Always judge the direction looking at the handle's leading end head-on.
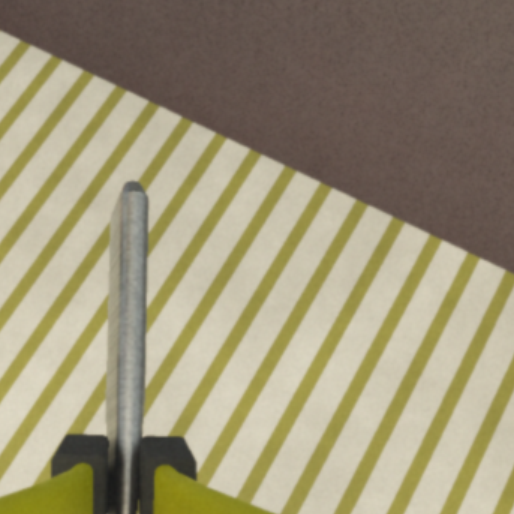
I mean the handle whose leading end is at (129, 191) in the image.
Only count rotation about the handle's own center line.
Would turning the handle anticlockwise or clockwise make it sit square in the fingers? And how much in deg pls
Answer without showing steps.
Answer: 14 degrees clockwise

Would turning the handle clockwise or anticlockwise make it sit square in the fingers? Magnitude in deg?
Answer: 14 degrees clockwise
